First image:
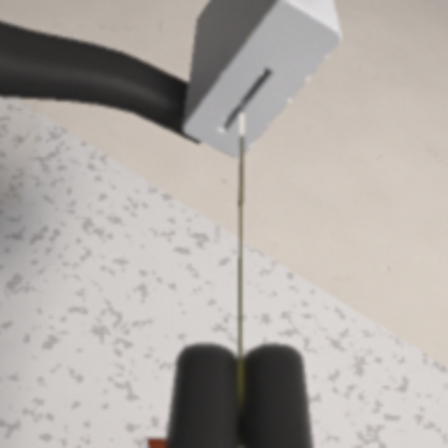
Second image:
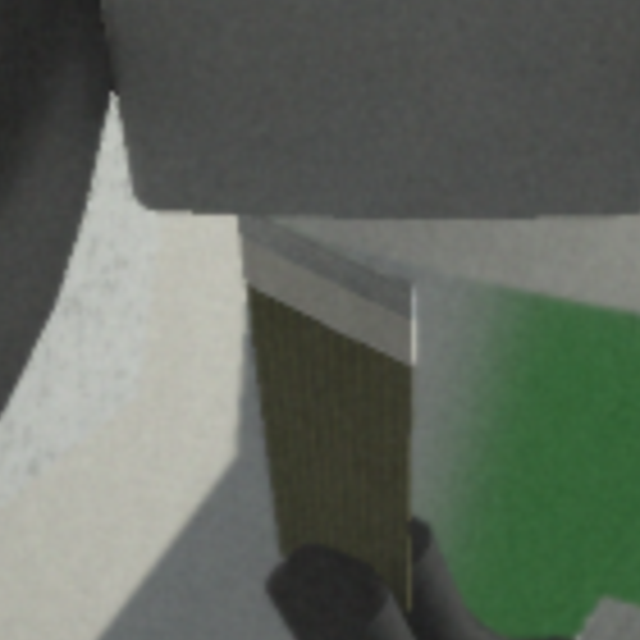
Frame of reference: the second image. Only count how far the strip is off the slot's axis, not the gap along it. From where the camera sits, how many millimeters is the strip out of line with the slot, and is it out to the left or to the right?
1 mm, to the left
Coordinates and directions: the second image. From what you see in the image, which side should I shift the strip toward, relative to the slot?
The right
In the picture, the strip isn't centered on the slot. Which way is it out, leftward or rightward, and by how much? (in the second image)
Leftward, 1 mm
